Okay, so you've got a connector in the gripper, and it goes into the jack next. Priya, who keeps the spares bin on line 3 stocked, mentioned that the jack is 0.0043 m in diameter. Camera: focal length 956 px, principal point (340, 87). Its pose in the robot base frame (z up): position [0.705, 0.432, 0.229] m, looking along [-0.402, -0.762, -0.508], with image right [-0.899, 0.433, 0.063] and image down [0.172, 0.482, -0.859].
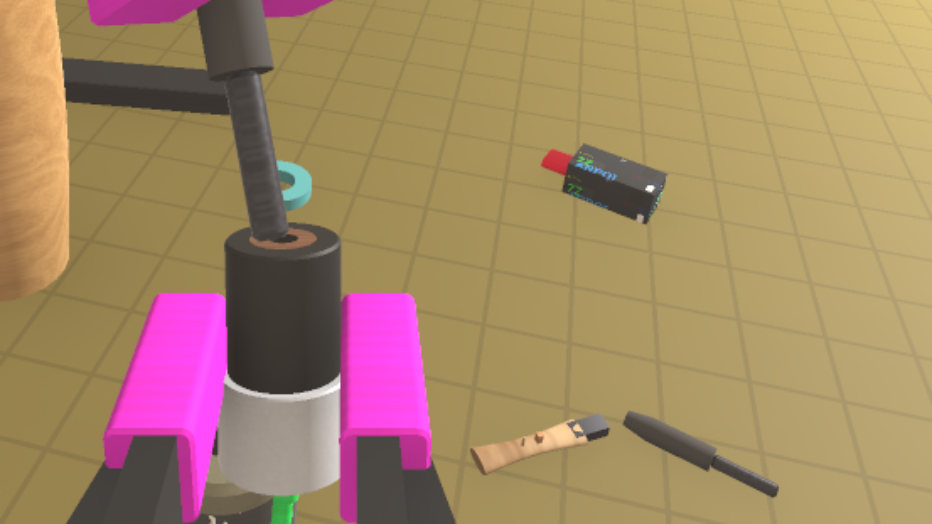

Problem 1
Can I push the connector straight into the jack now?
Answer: No. Tilt the connector's tail end 10 degrees to the right and 16 degrees toward the viewer, pivoting on its tip. Shift the connector 1.3 mm to the right and 30.3 mm away from the viewer. Then slide it straight in.
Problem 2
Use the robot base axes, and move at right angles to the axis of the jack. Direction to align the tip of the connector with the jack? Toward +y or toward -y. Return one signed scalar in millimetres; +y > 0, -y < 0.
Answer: -25.4
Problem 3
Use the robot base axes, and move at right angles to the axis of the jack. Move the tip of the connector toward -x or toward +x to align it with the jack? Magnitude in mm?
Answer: 12.2 mm -x
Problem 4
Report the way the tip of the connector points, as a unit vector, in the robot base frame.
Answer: [0.04, 0.64, -0.77]
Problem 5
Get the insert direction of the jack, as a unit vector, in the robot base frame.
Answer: [0.11, 0.36, -0.93]
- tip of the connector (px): (271, 239)
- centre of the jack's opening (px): (283, 238)
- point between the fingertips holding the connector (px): (230, 6)
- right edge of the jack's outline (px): (298, 238)
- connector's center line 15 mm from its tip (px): (246, 101)
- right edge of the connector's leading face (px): (284, 236)
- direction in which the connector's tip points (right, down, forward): [0.19, 0.98, -0.11]
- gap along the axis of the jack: 9.7 mm
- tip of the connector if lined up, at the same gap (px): (282, 170)
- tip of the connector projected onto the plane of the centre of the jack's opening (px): (273, 326)
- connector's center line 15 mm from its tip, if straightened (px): (269, 99)
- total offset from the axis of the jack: 30.4 mm
